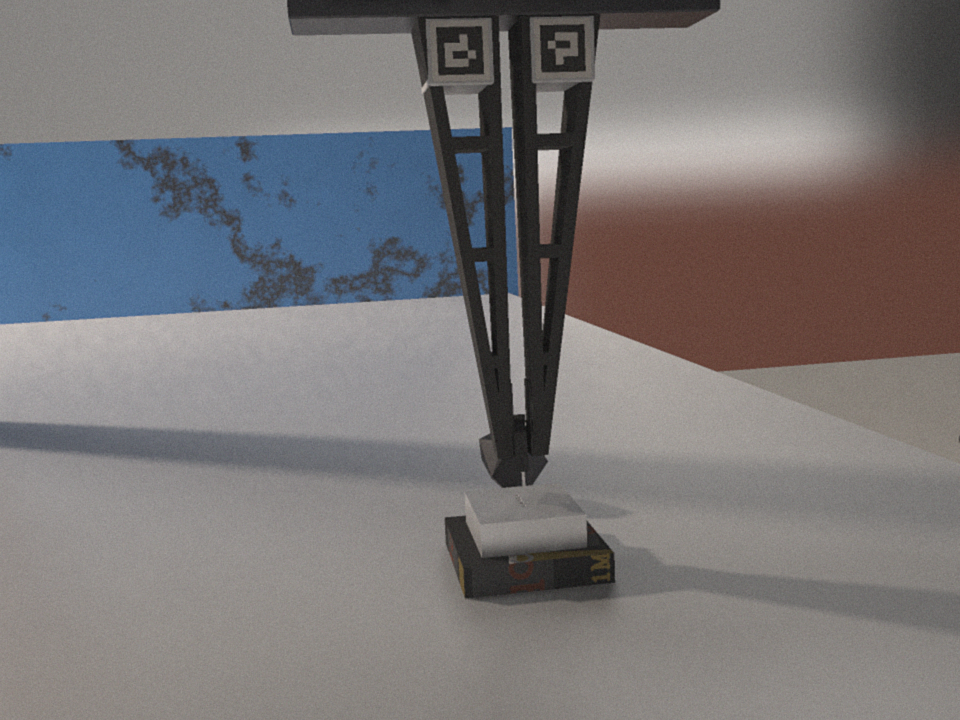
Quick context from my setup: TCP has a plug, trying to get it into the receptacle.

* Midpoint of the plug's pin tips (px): (523, 483)
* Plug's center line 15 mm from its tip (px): (520, 436)
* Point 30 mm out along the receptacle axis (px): (515, 398)
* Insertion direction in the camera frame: [0.05, 0.99, 0.15]
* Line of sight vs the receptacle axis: 73 deg
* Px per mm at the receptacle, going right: 3.5
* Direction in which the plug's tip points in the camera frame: [0.08, 0.95, 0.31]
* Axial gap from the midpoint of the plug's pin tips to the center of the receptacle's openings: 4 mm
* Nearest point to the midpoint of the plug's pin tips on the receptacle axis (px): (519, 488)
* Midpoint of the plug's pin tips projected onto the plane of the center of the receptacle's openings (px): (524, 495)

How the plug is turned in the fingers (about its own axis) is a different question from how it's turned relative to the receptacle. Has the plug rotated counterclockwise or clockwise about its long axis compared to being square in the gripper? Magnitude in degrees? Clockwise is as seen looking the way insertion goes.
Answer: Clockwise, 10 deg

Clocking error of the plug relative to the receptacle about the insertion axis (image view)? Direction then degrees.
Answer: CW 10 deg

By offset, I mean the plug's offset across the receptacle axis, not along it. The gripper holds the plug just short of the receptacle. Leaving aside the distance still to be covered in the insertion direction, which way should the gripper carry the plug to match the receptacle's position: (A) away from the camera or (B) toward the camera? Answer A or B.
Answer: B

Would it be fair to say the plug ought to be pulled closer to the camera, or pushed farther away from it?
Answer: pulled

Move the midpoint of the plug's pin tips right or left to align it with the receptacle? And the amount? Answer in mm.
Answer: Left, 1 mm

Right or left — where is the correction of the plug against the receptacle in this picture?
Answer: Left

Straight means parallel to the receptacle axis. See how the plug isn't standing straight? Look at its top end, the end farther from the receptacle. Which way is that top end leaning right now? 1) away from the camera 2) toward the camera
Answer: 2
